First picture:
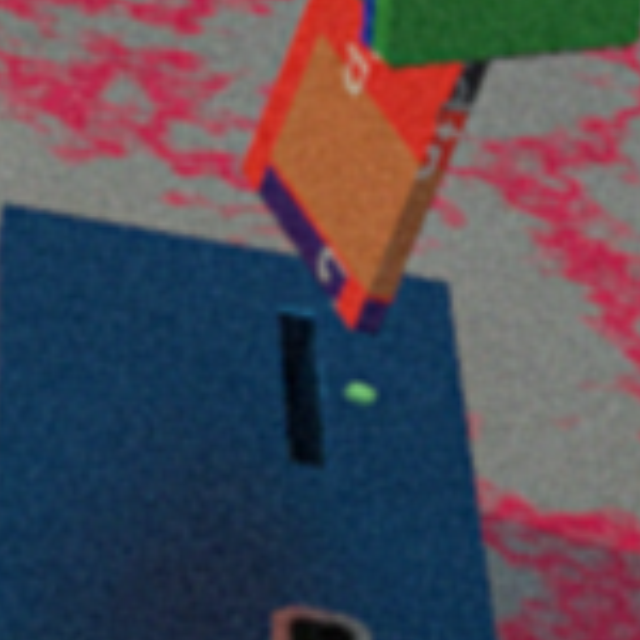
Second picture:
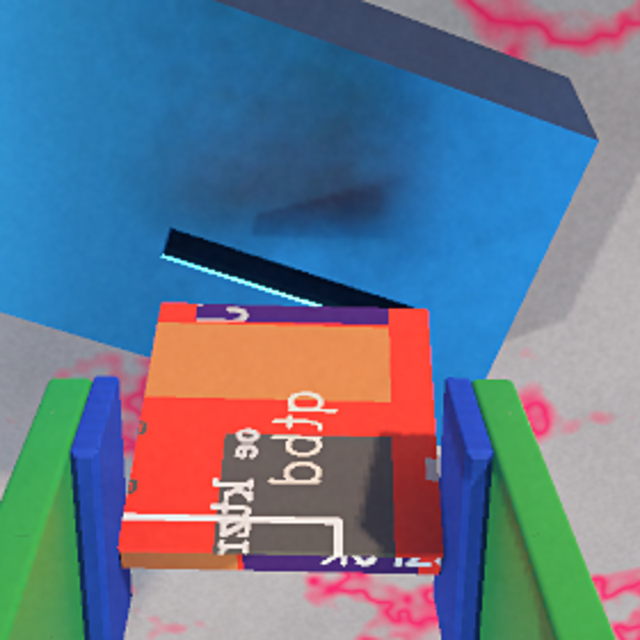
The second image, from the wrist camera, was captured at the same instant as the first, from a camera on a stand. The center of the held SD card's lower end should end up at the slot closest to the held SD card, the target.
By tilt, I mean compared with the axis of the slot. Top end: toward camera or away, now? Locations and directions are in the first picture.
away

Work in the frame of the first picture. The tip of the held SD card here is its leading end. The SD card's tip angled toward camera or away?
toward

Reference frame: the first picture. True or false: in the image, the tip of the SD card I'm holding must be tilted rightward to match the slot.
True

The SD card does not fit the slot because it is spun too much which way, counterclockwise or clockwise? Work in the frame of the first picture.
counterclockwise

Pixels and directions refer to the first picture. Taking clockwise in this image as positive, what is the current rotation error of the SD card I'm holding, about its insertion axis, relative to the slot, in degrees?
-19°

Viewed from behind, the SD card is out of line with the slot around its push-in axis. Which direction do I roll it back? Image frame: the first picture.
Clockwise

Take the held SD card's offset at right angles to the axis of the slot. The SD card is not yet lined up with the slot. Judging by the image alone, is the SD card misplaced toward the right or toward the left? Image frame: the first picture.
Toward the left

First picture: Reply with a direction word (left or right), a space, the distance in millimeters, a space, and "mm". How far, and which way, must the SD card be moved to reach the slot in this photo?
right 2 mm

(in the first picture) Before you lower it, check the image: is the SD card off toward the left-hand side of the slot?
Yes
